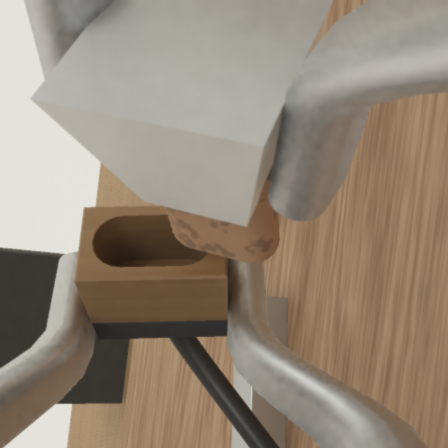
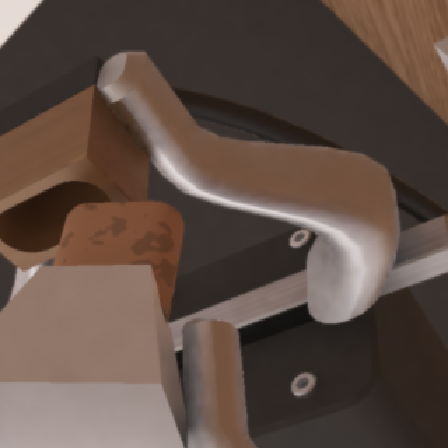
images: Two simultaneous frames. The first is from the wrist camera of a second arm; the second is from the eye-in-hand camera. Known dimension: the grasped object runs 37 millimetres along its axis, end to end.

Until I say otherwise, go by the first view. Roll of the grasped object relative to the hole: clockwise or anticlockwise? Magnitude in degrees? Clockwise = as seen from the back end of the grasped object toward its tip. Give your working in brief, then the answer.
Across its tip, its midline runs from (179, 224) to (275, 249)
Matched to the hole, that would run from (174, 240) to (277, 232)
So it's rolled about 23° clockwise
Final answer: clockwise, 23°
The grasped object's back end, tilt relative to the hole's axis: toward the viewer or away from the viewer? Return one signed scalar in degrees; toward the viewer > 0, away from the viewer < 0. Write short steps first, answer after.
If it were straight, the grasped object would be seen about 34° from end-on
It's seen about 36° from end-on
Its back end leans 36 - 34 = 2° away from the viewer, so its tip points toward the viewer
Final answer: -2
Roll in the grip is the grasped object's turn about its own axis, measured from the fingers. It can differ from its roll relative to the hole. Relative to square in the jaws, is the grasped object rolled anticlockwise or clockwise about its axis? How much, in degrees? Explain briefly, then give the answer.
Across its tip, its midline runs from (179, 224) to (275, 249)
Square in the fingers, that would run from (183, 217) to (271, 256)
So it's rolled about 10° anticlockwise
Final answer: anticlockwise, 10°
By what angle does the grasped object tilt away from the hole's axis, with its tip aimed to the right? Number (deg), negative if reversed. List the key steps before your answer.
Tip at (225, 236)
30 mm back along its center line: (198, 92)
If it were straight, that would be at (226, 97)
The difference has a component of 27.1 px to the left
At about 8.26 px/mm, that's 27.1 / 8.26 = 3.3 mm
Its back end leans asin(3.3 / 30) = 6° that way, so its tip points to the right
Final answer: 6
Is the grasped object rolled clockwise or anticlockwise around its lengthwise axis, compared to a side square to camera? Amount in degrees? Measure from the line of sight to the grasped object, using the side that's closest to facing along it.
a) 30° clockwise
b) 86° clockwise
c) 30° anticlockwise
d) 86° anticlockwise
a
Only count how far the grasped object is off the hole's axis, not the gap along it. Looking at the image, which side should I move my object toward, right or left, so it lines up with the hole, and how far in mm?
Left, 12.1 mm
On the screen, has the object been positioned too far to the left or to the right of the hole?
It has been positioned too far to the right.
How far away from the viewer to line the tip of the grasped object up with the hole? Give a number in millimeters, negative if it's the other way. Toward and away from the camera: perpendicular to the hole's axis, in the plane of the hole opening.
3.7
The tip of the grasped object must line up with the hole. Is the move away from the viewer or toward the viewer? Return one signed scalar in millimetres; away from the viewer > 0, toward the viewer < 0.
3.7
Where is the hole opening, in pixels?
(152, 240)
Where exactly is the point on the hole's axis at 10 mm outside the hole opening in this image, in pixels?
(146, 204)
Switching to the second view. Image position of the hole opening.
(52, 218)
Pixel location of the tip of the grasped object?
(125, 220)
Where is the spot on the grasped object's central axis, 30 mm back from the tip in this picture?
(87, 390)
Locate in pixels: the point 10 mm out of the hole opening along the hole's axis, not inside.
(45, 266)
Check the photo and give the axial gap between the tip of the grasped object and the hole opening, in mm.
4.6 mm
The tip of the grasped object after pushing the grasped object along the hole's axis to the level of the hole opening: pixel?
(127, 198)
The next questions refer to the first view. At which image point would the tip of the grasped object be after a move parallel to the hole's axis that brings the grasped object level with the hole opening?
(225, 251)
